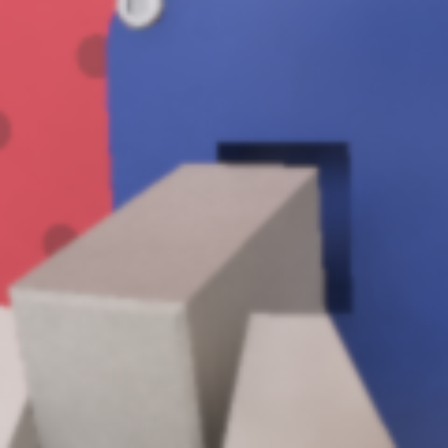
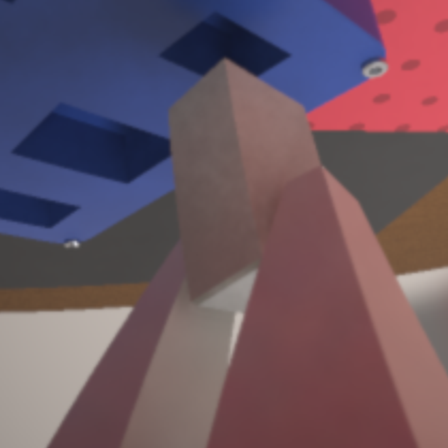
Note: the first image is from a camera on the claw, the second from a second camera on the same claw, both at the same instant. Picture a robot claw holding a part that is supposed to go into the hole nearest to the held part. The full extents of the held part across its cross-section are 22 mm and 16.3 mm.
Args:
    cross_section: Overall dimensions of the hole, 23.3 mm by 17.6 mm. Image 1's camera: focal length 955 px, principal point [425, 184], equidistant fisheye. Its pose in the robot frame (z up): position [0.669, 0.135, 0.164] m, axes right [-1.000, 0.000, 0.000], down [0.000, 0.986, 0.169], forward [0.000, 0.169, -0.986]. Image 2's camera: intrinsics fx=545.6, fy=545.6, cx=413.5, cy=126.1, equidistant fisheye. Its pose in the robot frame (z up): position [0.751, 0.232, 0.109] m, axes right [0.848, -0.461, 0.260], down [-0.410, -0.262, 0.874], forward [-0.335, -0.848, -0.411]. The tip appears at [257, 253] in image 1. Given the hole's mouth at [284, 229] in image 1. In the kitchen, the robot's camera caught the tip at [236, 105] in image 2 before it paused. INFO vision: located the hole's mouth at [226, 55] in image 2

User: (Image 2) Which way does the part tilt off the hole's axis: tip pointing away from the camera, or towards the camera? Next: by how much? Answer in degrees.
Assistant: 11 degrees away
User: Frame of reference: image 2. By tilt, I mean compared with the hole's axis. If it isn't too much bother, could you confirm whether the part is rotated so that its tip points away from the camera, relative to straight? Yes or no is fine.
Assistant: Yes
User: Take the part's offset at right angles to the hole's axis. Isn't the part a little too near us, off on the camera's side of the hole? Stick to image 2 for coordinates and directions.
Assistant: Yes
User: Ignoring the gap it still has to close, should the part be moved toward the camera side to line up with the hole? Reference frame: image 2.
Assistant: No
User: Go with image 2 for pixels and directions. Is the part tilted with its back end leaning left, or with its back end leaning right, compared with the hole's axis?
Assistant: right
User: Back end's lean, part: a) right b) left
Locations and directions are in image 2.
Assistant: a
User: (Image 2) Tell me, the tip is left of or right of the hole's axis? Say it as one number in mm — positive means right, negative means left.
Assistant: 1
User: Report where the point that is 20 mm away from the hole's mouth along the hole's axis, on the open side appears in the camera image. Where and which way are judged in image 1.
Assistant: [259, 267]
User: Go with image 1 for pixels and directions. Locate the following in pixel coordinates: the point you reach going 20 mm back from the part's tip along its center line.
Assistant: [195, 322]
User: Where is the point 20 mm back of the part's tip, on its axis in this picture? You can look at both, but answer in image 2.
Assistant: [253, 190]
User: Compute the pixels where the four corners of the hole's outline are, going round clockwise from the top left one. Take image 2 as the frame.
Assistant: [157, 55], [215, 11], [292, 55], [235, 91]
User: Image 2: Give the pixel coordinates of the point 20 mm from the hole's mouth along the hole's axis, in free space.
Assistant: [236, 140]
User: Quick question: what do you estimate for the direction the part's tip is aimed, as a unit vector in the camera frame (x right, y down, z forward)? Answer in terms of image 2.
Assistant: [-0.33, -0.76, 0.56]
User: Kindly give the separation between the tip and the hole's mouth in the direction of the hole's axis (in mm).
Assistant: 13
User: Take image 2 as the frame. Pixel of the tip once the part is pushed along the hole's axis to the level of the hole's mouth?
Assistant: [230, 51]
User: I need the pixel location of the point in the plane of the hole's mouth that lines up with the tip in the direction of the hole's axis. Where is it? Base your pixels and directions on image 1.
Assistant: [273, 230]
